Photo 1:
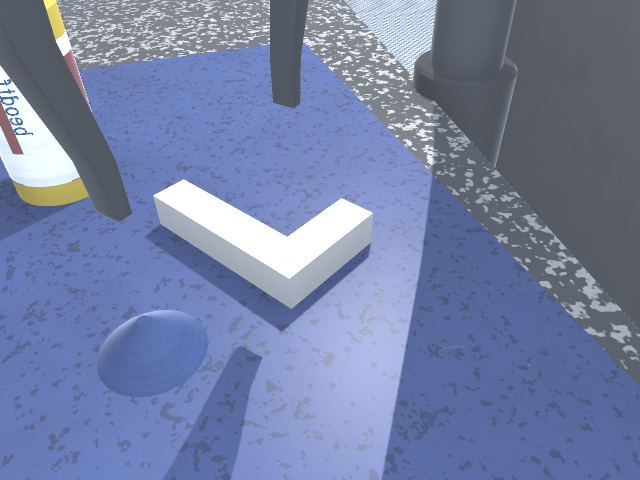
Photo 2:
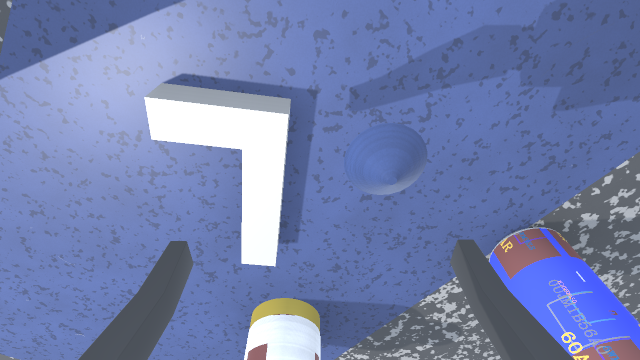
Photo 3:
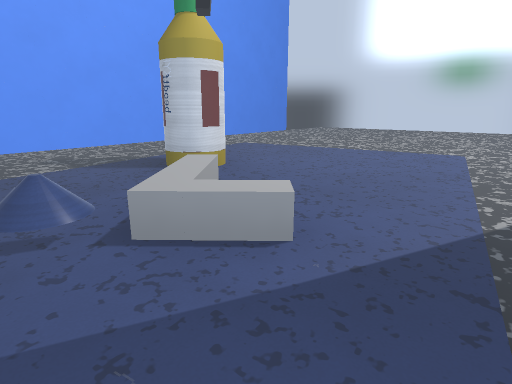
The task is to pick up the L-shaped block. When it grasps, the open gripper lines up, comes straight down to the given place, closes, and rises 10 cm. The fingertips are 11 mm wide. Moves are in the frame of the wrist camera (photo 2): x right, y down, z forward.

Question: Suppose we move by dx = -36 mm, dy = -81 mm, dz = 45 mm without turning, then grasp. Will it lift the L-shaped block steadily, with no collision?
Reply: No.

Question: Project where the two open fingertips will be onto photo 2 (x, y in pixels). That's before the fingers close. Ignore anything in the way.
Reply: [151, 64] and [340, 64]

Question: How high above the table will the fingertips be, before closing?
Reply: 11 mm

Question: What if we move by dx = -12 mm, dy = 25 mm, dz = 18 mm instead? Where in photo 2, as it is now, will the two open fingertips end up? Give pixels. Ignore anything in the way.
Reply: [178, 305] and [405, 303]

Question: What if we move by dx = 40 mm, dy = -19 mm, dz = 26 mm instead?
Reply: [309, 194] and [522, 193]

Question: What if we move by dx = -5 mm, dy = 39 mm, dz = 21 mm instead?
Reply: [196, 338] and [419, 336]
